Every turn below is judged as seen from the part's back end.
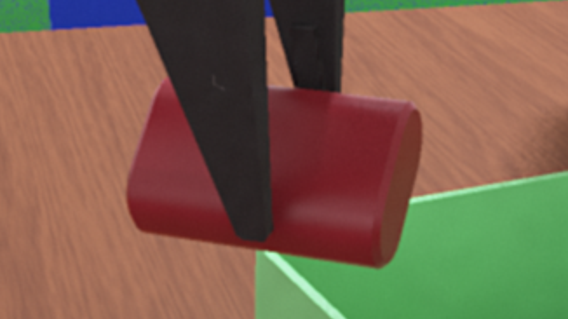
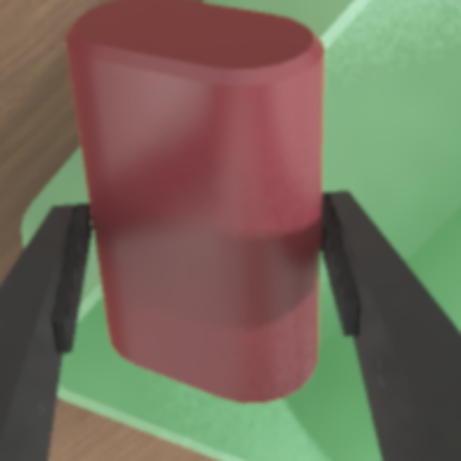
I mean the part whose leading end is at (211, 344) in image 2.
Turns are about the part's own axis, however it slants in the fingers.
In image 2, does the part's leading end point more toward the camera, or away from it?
away
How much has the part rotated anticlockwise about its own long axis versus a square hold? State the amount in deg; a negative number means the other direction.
-31
